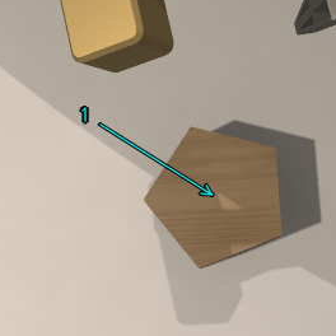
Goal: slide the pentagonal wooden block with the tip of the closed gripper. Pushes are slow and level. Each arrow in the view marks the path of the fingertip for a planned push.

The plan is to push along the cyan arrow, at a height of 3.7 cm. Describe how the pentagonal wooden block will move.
It slides along with almost no turn.
